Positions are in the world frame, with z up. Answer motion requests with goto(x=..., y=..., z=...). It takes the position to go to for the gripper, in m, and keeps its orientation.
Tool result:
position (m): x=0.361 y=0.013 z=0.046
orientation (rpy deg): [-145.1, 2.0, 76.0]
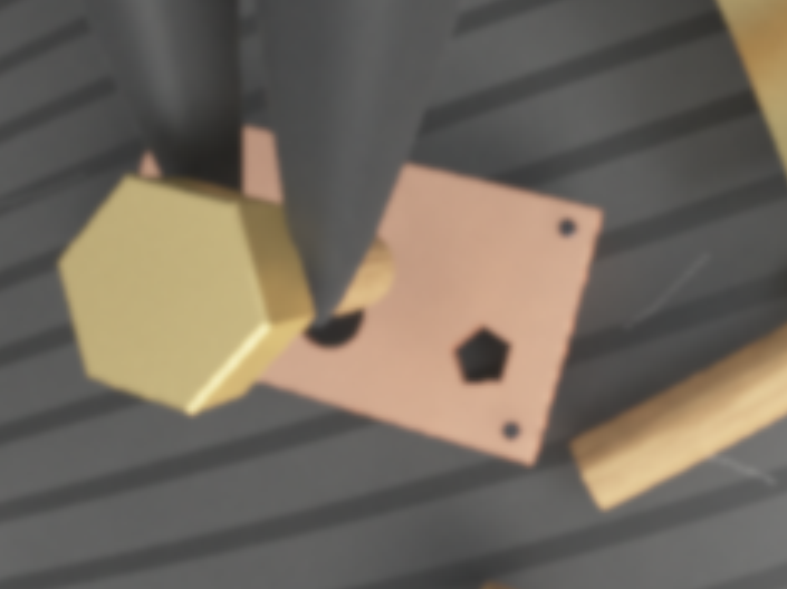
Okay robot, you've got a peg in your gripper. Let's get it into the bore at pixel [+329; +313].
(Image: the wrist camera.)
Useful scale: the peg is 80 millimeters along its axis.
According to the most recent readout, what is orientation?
[-145.1, 2.0, 76.0]
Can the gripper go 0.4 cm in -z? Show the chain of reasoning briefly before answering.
Now at x=0.361 y=0.013 z=0.046
Move by x=0.000 y=0.000 z=-0.004
x: 0.361 + 0.000 = 0.361
y: 0.013 + 0.000 = 0.013
z: 0.046 - 0.004 = 0.042
So: goto(x=0.361, y=0.013, z=0.042)
